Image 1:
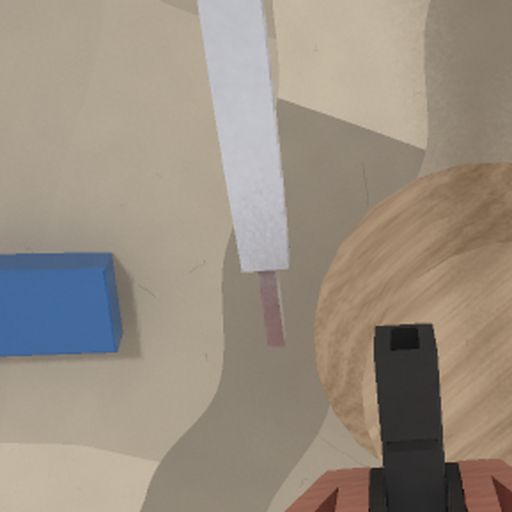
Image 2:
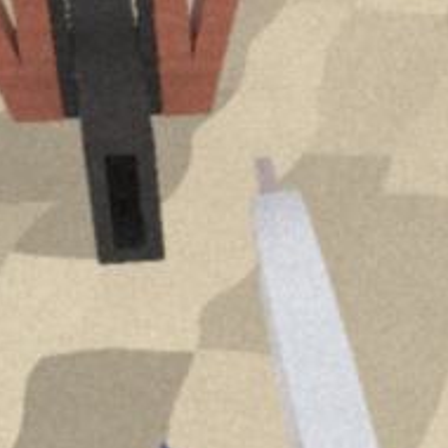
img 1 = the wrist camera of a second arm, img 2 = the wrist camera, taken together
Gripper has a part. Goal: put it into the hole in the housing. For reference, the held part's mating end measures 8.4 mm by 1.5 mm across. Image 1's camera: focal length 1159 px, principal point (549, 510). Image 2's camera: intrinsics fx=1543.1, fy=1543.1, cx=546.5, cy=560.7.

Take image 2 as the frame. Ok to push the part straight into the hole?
Not yet. Swing the part's rear end 4° nearer to the camera, pivoting on its tip. Turn it 4° clockwise, as seen from its rear end. Move the part 11.7 mm to the left and 0.7 mm nearer to the camera. Then push it straight in.

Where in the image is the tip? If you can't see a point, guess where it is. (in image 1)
(277, 341)

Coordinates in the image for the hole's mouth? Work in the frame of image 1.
(404, 338)

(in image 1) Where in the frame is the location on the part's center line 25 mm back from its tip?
(239, 52)

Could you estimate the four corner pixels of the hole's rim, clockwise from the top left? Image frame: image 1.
(390, 328), (417, 326), (420, 348), (390, 350)

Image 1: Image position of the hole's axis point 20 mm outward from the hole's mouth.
(387, 113)

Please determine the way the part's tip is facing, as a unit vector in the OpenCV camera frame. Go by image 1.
[0.06, 0.95, 0.30]

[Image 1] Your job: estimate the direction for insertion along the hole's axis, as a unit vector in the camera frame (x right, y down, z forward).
[0.03, 0.93, 0.36]

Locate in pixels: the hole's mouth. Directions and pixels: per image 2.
(125, 203)

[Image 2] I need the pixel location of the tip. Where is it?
(266, 194)

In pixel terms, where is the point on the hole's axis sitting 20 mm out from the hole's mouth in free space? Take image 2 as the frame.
(147, 363)

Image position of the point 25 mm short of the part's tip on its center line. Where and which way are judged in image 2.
(319, 409)

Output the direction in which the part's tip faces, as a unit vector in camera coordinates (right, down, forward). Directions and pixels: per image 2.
[-0.26, -0.79, 0.55]

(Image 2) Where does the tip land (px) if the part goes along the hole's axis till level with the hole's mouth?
(265, 191)

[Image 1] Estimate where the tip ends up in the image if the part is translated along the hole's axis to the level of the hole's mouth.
(278, 346)
